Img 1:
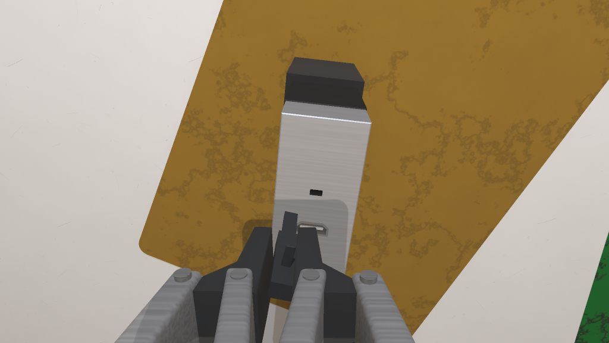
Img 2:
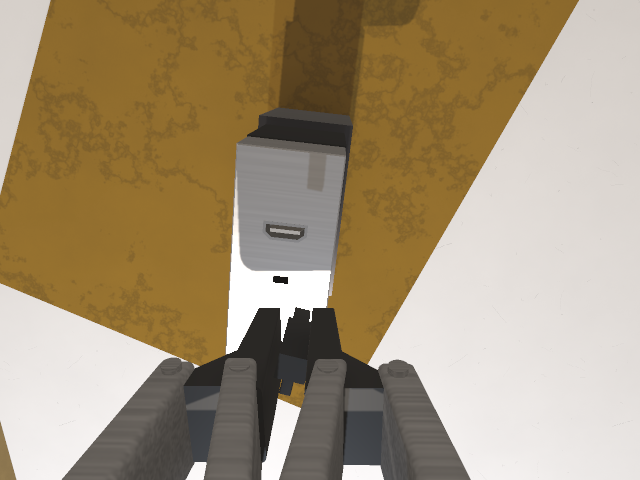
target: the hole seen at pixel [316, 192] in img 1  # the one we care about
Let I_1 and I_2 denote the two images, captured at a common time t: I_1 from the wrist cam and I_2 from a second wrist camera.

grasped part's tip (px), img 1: (290, 214)
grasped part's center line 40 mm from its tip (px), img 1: (281, 288)
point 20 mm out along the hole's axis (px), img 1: (315, 213)
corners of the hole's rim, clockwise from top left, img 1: (310, 189), (322, 190), (322, 196), (309, 194)
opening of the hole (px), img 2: (280, 279)
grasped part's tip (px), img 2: (302, 311)
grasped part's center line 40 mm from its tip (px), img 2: (292, 366)
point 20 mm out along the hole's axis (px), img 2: (274, 302)
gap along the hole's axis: 23.7 mm
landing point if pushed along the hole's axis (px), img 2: (306, 283)
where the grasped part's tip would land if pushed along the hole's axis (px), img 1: (294, 189)
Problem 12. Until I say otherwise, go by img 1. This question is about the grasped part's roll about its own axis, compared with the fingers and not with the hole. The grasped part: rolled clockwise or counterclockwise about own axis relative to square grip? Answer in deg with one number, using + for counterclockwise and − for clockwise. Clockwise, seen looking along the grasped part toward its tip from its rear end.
-14
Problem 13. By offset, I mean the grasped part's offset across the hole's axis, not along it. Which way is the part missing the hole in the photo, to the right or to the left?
It's missing it to the left.
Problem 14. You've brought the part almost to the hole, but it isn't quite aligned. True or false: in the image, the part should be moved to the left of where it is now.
False
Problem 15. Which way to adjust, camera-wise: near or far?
Far.
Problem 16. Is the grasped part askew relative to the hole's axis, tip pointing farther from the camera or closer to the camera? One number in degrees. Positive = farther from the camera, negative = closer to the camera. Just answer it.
-6
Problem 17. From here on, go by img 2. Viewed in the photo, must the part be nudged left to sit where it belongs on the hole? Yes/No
Yes
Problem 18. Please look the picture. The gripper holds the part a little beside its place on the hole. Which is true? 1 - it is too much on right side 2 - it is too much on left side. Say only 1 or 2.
1
